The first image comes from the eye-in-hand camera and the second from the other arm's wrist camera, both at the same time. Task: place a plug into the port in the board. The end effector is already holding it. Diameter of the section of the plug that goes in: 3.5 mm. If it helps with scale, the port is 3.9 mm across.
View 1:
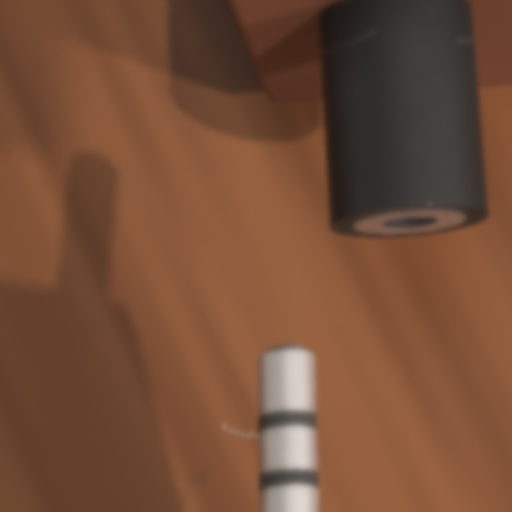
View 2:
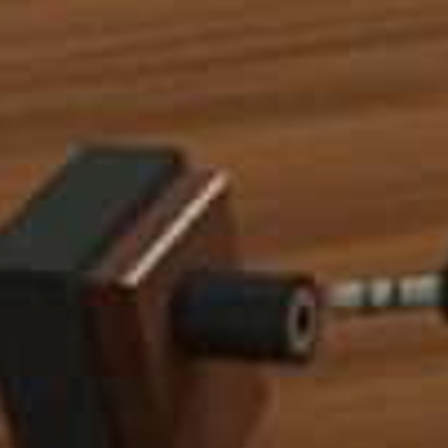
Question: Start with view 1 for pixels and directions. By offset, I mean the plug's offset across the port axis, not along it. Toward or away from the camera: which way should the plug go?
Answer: Away from the camera
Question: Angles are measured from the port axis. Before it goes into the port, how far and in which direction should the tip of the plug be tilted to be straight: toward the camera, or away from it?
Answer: 9° toward the camera
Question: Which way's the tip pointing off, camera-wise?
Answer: Away from the camera.
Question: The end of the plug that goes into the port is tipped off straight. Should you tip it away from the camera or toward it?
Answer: toward
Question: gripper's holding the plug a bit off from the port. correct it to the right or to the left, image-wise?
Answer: to the right
